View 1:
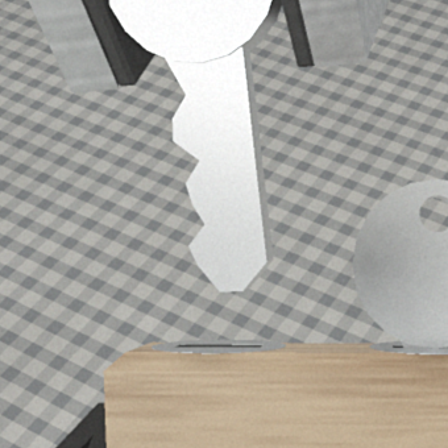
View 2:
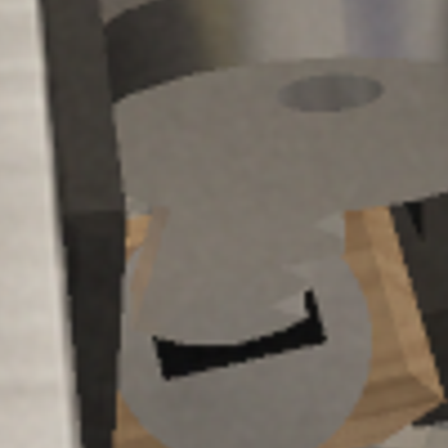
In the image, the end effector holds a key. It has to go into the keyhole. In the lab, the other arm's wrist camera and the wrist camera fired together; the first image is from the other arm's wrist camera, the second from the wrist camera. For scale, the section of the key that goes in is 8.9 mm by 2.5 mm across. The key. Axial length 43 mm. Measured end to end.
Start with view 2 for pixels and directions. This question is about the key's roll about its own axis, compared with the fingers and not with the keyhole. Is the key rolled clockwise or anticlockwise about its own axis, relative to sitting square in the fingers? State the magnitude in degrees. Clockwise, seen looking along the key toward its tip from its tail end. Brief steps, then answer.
Across its tip, its midline runs from (185, 322) to (234, 321)
Square in the fingers, that would run from (185, 322) to (234, 321)
So it's rolled about 0°
Answer: 0°
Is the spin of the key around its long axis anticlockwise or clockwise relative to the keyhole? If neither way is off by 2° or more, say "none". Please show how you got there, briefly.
Across its tip, its midline runs from (185, 322) to (234, 321)
Matched to the keyhole, that would run from (186, 327) to (234, 316)
So it's rolled about 12° clockwise
Answer: clockwise
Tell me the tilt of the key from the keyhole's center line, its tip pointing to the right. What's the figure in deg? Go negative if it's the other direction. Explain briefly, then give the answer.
Tip at (210, 321)
30 mm back along its center line: (291, 130)
If it were straight, that would be at (249, 220)
The difference has a component of 46.9 px to the right
At about 24.47 px/mm, that's 46.9 / 24.47 = 1.9 mm
Its tail end leans asin(1.9 / 30) = 4° that way, so its tip points to the left
Answer: -4
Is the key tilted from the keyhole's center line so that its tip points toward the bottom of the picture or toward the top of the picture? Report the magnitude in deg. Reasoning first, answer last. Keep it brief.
Tip at (210, 321)
30 mm back along its center line: (291, 130)
If it were straight, that would be at (249, 220)
The difference has a component of 91.5 px toward the top of the picture
At about 23.94 px/mm, that's 91.5 / 23.94 = 3.8 mm
Its tail end leans asin(3.8 / 30) = 7° that way, so its tip points toward the bottom of the picture
Answer: down, 7°
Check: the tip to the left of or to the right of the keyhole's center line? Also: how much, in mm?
left, 1.9 mm
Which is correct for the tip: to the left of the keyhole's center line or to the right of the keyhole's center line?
left
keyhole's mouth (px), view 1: (219, 346)
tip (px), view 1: (235, 289)
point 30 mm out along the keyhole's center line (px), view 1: (214, 71)
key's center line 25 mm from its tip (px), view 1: (205, 52)
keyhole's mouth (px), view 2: (238, 335)
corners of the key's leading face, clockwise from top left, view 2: (183, 299), (233, 299), (236, 344), (186, 344)
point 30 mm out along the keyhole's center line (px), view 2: (283, 244)
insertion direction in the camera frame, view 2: [0.07, 0.30, 0.95]
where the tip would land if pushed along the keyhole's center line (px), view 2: (204, 337)
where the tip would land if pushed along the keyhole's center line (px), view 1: (236, 346)
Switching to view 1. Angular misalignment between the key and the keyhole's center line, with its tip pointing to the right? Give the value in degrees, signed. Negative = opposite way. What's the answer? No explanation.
6
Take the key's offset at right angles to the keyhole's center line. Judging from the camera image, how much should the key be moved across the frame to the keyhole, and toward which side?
1.8 mm toward the left
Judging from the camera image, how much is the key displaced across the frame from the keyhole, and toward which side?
1.8 mm toward the right
